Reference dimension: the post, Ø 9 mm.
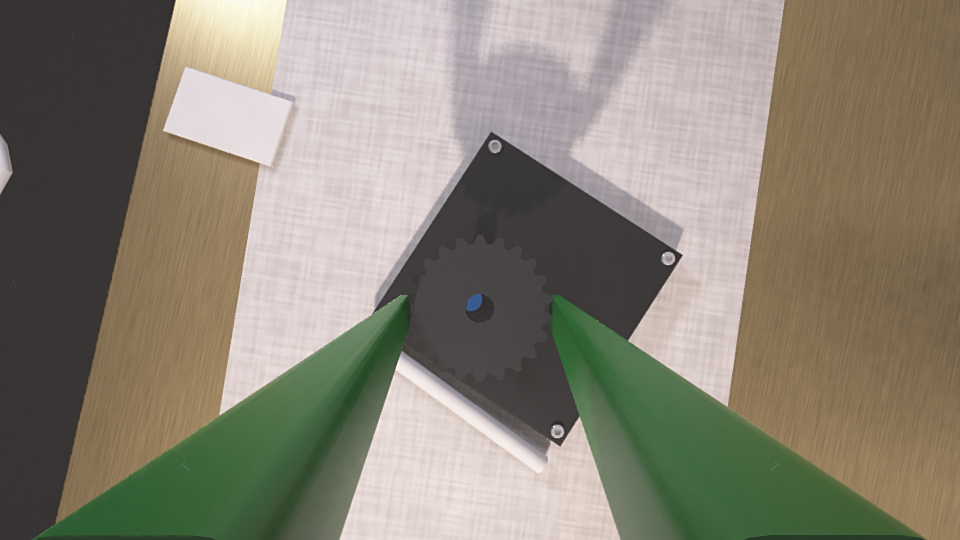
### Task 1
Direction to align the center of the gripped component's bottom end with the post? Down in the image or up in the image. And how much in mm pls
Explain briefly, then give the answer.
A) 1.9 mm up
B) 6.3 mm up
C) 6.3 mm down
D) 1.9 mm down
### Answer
Leading end at [479, 307], post at [470, 299]
Gap along the axis ≈ 22.3 mm
Pushed straight on, it lands at [479, 304]
Its miss has a component of 4.8 px down in the image
Scale that way ≈ 2.51 px/mm
Offset = 4.8 / 2.51 = 1.9 mm
Answer: A
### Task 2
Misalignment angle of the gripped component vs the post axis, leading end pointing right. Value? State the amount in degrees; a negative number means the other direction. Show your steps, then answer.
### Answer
Leading end at [479, 307]
10 mm back along its center line: [479, 308]
If it were straight, that would be at [479, 309]
The difference has a component of 0.0 px right
At about 3.0 px/mm, that's 0.0 / 3.0 = 0.0 mm
Its tail end leans asin(0.0 / 10) = 0° that way
Answer: 0
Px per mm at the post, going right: 2.5
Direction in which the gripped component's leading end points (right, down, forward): [0.00, 0.05, 1.00]
